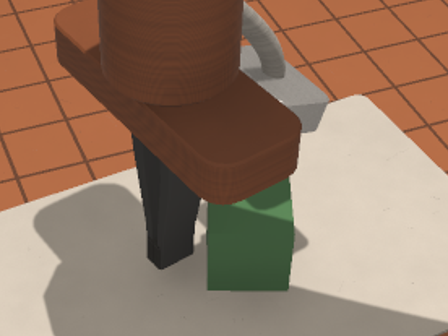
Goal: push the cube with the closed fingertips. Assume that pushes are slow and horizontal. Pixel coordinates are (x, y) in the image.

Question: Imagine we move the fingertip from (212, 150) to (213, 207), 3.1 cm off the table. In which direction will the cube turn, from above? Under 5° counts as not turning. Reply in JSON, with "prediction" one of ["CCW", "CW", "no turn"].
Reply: {"prediction": "CCW"}
